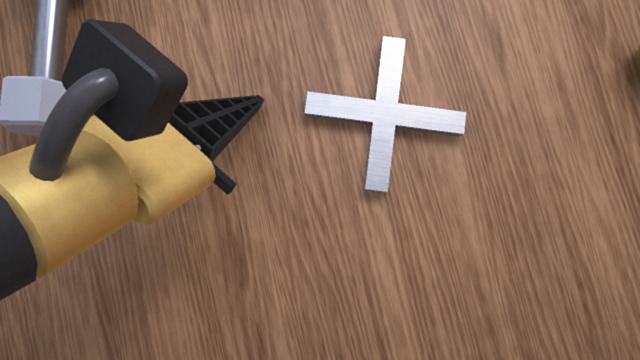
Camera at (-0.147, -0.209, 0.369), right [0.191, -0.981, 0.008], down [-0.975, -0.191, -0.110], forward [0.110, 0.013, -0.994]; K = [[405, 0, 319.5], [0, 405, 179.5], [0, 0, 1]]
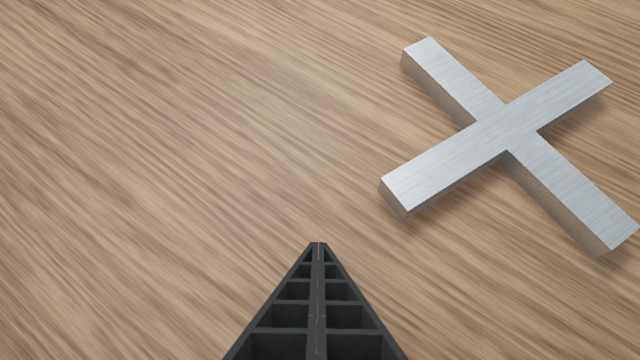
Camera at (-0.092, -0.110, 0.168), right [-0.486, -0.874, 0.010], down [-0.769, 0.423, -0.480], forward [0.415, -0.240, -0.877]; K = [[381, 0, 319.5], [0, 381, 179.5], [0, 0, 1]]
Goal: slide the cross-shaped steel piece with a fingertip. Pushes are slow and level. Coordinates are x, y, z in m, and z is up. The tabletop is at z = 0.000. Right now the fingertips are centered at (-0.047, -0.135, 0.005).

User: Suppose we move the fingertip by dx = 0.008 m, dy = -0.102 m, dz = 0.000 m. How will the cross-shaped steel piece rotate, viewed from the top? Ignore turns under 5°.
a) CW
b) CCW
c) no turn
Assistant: c

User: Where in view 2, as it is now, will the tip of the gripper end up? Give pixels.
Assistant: (484, 147)

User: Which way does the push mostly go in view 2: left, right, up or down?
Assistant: right

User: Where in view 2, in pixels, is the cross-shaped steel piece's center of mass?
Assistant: (501, 133)

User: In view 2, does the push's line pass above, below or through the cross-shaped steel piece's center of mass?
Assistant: Through it
